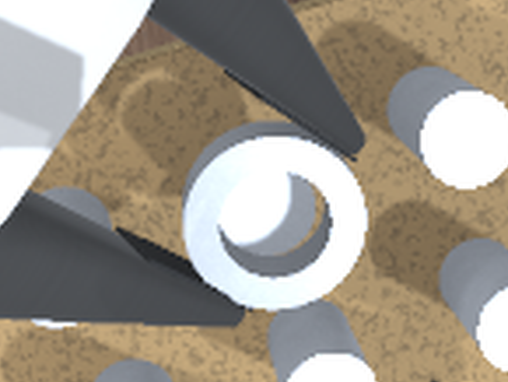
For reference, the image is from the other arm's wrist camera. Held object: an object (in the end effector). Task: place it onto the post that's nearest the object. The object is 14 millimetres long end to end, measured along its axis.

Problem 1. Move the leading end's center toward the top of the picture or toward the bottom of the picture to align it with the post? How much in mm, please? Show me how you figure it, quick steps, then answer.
Leading end at (270, 204), post at (266, 208)
Gap along the axis ≈ 1.6 mm
Pushed straight on, it lands at (270, 203)
Its miss has a component of 5.0 px toward the top of the picture
Scale that way ≈ 4.49 px/mm
Offset = 5.0 / 4.49 = 1.1 mm
=> 1.1 mm down
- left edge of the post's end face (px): (216, 210)
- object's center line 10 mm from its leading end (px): (274, 219)
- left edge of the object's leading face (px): (182, 208)
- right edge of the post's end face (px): (315, 205)
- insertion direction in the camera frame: [-0.21, -0.26, 0.94]
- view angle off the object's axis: 18 degrees
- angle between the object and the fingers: 61 degrees
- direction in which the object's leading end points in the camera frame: [-0.20, -0.33, 0.92]
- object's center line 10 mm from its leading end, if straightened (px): (275, 215)
